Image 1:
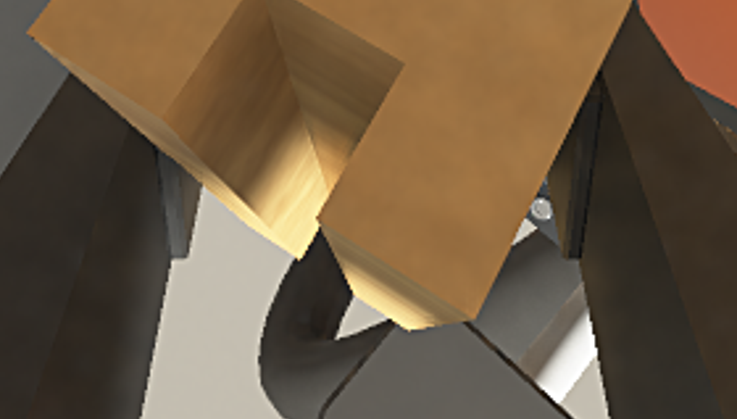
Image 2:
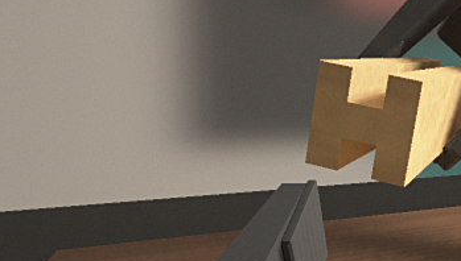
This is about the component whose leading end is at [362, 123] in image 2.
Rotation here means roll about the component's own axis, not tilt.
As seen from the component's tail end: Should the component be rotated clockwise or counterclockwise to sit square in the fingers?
Counterclockwise

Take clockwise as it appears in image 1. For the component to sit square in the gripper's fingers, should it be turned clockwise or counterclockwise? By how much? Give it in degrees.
31° counterclockwise

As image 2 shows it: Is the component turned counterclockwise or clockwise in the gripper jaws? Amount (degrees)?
31° counterclockwise
